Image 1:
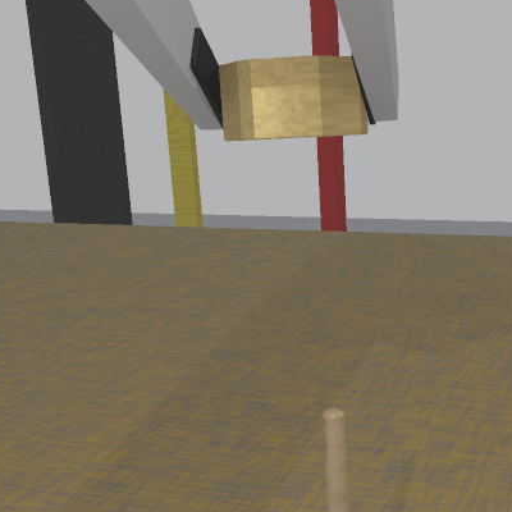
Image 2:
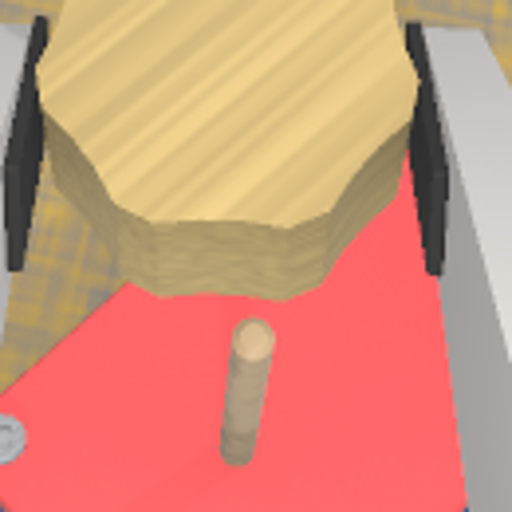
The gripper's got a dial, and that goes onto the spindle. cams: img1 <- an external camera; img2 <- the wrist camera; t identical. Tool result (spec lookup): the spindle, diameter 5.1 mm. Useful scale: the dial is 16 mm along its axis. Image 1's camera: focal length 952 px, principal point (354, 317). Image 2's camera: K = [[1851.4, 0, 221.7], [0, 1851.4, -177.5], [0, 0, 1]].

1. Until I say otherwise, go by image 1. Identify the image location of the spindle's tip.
(332, 410)

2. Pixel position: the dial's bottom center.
(298, 137)

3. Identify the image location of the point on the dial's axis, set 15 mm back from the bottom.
(293, 65)

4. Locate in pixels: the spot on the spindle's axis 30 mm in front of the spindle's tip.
(326, 283)

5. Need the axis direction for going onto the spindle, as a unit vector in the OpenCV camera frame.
[0.04, 0.96, 0.27]

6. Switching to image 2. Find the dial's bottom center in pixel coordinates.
(226, 139)

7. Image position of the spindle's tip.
(253, 337)

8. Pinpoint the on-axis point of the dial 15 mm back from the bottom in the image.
(227, 58)

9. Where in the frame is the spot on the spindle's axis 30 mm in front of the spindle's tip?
(265, 258)

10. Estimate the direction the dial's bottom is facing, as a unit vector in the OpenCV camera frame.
[0.00, 0.58, 0.81]

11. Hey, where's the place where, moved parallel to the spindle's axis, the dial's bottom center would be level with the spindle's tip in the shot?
(212, 330)

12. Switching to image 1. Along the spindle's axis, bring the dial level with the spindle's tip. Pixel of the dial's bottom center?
(312, 409)

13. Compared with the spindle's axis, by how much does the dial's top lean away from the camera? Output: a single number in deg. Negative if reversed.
5.1

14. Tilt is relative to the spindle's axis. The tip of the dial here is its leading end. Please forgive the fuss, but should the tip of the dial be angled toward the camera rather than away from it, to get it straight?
No

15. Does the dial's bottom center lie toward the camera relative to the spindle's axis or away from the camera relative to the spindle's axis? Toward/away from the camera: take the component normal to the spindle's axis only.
away

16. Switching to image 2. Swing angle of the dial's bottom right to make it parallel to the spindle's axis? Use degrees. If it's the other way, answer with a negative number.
-1.8

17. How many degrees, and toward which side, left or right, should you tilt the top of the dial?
1.8 degrees, right
